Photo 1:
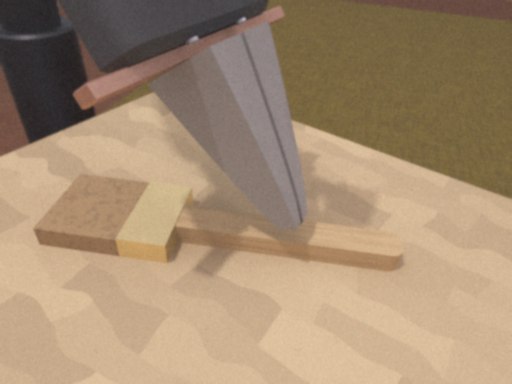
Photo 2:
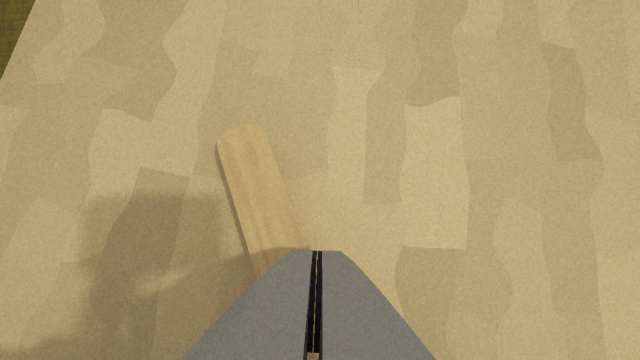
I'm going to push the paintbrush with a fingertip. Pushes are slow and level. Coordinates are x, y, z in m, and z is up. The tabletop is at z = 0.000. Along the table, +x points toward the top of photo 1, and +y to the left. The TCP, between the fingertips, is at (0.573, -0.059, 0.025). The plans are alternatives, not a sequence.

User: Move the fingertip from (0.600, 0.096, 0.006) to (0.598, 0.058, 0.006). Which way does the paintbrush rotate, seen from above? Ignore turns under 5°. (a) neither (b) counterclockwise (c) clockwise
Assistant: a

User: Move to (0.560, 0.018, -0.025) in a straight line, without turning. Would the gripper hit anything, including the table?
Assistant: Yes

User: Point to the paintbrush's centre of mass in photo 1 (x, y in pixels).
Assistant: (185, 223)
